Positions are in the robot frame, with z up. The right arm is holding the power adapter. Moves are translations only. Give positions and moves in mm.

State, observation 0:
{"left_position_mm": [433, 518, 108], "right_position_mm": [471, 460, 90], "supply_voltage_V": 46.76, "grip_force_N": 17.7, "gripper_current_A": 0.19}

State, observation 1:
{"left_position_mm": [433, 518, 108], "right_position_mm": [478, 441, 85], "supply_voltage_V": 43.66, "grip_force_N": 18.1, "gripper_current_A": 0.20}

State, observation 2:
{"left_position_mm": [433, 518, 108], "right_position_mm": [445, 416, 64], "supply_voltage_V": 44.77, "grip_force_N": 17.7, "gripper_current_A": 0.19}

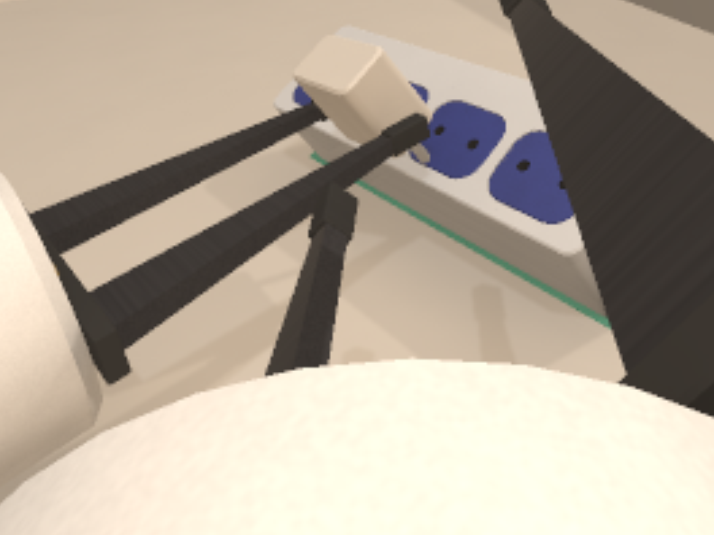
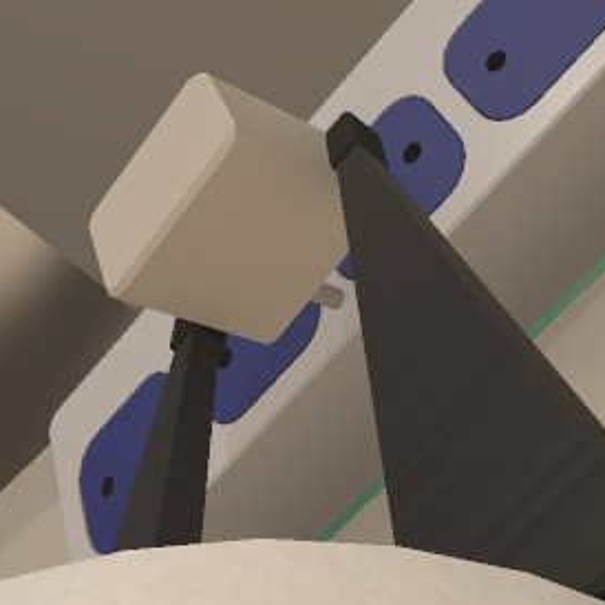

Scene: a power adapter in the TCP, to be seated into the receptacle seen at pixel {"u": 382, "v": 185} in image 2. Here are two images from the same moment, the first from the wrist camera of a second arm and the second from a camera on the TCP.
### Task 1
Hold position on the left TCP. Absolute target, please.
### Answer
[433, 518, 108]
